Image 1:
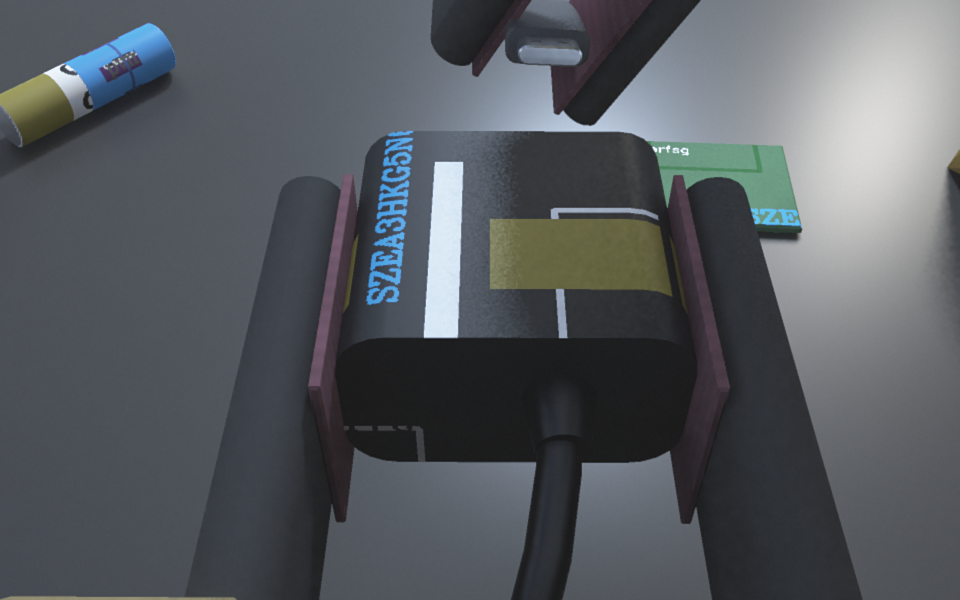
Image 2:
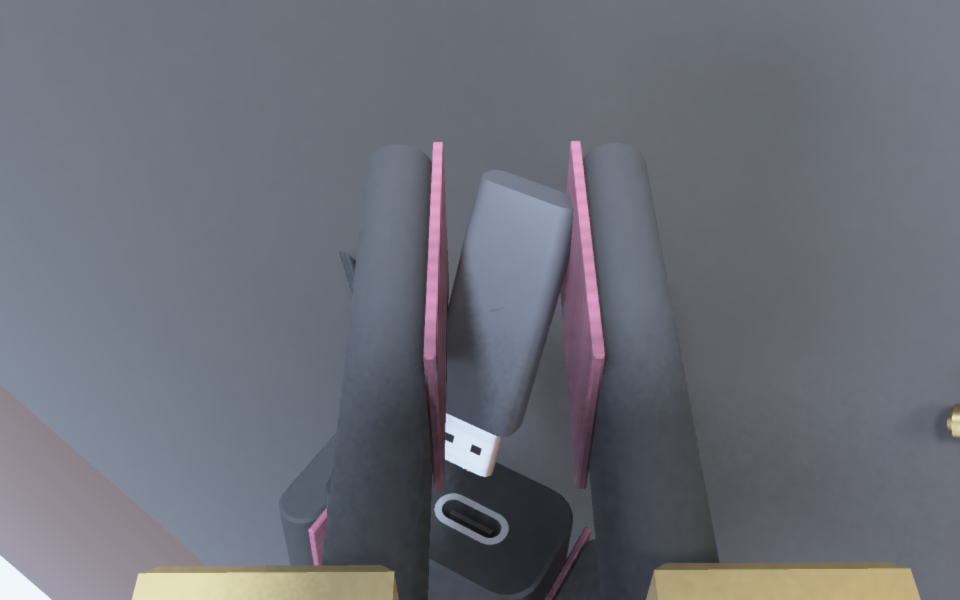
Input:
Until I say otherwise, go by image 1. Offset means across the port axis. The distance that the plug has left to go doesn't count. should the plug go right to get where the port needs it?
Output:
no
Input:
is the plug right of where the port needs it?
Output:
yes
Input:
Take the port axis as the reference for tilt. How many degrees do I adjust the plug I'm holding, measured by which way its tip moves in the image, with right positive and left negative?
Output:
-1.6°
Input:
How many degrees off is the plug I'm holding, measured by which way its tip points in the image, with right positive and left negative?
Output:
1.6°
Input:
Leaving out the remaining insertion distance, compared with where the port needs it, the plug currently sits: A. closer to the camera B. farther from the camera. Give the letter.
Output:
A
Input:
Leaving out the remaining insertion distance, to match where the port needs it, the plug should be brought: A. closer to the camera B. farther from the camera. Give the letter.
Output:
B
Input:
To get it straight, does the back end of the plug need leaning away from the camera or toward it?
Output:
Toward the camera
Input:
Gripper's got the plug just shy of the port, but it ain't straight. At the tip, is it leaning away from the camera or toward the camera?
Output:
Toward
